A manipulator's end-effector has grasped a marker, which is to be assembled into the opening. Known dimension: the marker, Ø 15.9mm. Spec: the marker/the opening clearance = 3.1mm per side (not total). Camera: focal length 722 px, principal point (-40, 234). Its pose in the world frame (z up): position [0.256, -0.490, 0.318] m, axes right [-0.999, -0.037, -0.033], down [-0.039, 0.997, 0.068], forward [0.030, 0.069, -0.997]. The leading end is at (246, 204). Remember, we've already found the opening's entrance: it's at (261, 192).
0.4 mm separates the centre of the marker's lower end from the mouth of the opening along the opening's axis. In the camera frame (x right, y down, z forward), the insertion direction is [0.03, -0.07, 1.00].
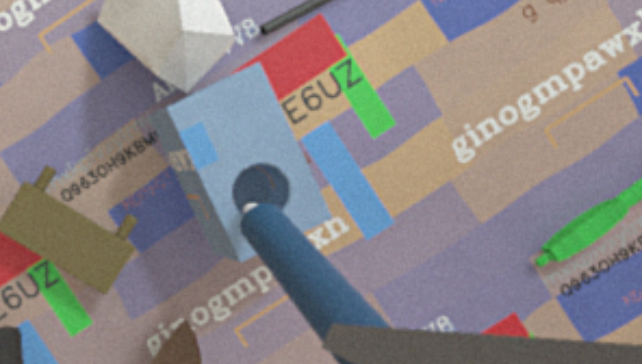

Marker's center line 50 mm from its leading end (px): (291, 257)
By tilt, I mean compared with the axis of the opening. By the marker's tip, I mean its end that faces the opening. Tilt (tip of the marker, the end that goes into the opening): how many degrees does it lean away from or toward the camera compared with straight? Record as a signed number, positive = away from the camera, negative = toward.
2°
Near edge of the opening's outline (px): (232, 191)
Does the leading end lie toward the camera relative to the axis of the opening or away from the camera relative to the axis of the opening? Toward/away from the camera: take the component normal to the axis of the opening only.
Toward
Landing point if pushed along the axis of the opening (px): (245, 204)
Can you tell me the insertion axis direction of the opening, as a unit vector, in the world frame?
[0.00, 0.00, -1.00]
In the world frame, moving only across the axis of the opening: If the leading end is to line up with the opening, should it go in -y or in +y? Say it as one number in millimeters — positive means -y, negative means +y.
4.9
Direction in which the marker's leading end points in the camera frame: [0.07, -0.39, 0.92]
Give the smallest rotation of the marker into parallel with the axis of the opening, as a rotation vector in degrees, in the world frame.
[19, -2, 0]
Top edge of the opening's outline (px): (263, 163)
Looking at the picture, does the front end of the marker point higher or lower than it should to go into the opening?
higher
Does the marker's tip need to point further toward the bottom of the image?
Yes
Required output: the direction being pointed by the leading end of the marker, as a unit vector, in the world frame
[-0.03, -0.33, -0.95]
